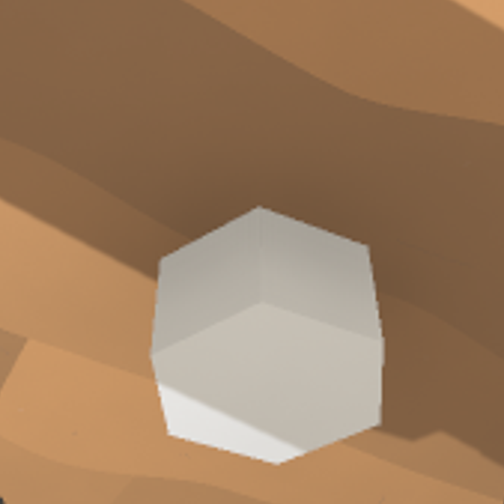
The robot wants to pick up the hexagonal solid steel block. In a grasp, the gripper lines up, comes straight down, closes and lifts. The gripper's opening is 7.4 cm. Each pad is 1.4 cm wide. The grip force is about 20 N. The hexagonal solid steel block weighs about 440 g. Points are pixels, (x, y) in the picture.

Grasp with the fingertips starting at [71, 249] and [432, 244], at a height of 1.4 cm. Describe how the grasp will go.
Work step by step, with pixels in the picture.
Way in: clear.
The fingers overlap it by 1.5 cm from their tips.
They meet a corner or a slope.
That's too steep for friction to hold.
Answer: It slips out as the fingers close.
